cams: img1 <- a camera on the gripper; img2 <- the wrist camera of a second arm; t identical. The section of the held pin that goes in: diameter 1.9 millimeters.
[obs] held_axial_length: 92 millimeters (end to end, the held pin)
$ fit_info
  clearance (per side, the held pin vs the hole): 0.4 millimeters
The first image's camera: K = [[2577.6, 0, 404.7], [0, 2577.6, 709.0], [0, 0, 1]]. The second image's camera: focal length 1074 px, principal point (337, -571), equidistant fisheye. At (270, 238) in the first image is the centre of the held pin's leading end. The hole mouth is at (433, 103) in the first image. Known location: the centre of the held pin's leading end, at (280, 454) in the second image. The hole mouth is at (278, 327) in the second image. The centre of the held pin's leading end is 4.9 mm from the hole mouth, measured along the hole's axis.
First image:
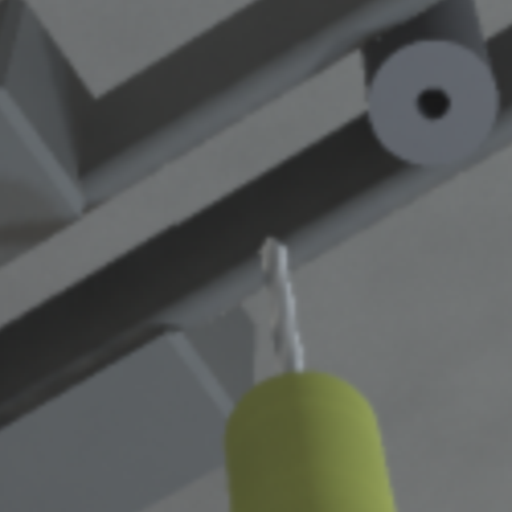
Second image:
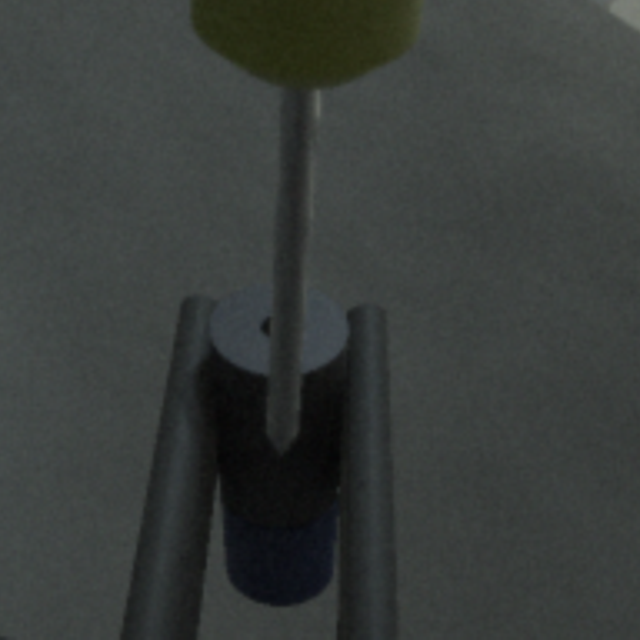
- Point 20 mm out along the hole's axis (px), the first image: (451, 197)
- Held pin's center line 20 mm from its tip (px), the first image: (286, 344)
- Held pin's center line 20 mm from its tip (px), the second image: (292, 250)
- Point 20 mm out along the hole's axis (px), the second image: (279, 143)
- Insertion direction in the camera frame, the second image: [-0.03, 1.00, 0.02]
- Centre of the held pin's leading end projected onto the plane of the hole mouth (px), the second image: (280, 490)
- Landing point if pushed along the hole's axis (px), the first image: (269, 215)

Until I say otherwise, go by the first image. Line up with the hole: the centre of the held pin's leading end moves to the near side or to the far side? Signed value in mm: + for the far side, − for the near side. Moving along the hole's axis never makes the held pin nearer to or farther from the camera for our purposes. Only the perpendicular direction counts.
-8

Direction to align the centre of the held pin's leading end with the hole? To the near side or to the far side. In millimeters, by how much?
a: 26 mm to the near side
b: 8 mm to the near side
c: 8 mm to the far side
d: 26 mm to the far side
b

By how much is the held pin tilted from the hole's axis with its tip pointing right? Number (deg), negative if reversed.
-3

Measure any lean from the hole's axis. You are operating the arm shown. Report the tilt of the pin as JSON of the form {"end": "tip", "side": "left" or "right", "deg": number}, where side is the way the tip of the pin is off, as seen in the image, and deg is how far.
{"end": "tip", "side": "left", "deg": 3}

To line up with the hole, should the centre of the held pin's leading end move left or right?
Right

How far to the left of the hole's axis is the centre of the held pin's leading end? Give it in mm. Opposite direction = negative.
14

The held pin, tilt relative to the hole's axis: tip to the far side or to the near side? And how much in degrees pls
1 degree to the near side

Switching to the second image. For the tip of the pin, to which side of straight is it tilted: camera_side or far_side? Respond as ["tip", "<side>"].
["tip", "camera_side"]

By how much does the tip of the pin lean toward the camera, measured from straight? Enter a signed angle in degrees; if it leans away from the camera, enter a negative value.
2°
